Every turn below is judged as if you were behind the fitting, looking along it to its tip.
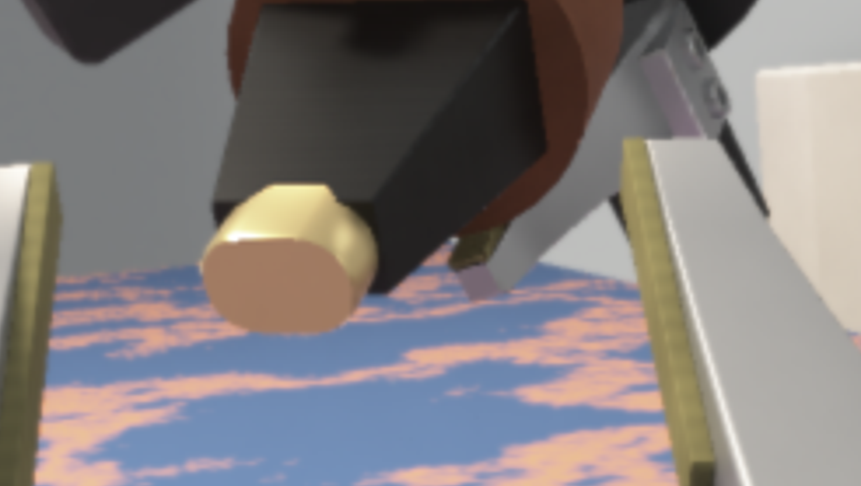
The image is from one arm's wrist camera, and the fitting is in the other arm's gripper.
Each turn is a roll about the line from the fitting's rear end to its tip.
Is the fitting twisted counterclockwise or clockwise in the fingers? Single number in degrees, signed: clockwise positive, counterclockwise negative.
-18.5
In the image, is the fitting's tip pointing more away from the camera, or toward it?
toward
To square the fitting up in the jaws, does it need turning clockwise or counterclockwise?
clockwise
